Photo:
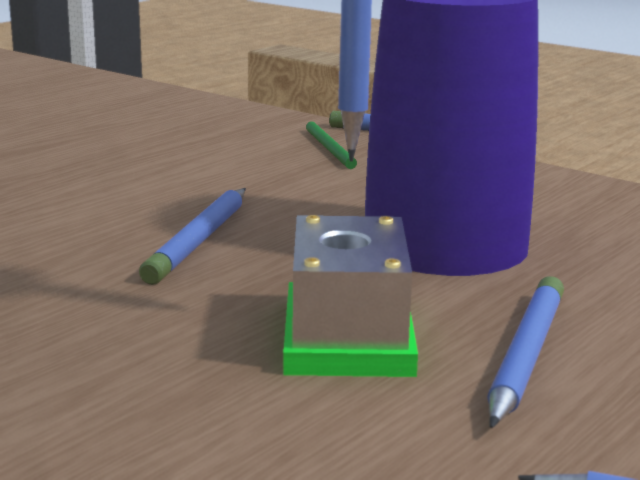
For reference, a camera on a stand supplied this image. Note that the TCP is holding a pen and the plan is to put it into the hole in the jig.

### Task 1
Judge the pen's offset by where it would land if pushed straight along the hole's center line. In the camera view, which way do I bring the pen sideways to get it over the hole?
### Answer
To the left
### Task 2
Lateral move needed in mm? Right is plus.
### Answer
-1.3 mm
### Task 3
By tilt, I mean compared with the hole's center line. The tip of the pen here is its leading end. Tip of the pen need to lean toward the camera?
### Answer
No
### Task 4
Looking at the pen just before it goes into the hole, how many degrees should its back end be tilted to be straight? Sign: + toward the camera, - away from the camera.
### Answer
+2°
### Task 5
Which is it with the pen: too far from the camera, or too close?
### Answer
Too far from the camera, 3.2 mm.
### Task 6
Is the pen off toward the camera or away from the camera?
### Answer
away from the camera
